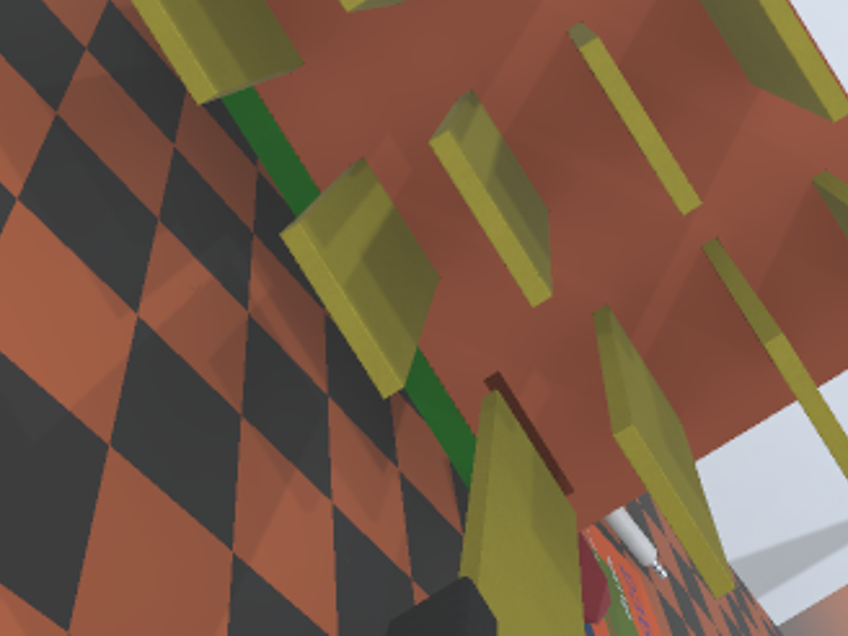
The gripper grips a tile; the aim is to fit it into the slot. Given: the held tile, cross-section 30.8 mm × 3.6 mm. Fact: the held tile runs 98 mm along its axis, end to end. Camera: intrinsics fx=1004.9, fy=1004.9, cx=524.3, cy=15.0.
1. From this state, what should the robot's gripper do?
It's lined up and straight, so slide it straight in.

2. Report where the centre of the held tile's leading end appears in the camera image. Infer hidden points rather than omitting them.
[529, 455]

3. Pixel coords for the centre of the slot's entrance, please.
[529, 435]

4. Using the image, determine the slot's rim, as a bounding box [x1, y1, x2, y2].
[482, 370, 575, 500]

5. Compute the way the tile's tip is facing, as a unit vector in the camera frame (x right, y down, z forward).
[0.01, -0.03, 1.00]

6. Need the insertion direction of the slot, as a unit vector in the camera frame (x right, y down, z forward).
[0.01, -0.03, 1.00]

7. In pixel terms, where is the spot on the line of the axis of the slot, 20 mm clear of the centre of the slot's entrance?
[528, 481]

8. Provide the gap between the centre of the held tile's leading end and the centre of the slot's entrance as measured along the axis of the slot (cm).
0.9 cm

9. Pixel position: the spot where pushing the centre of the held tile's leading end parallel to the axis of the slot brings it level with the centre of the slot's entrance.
[529, 435]
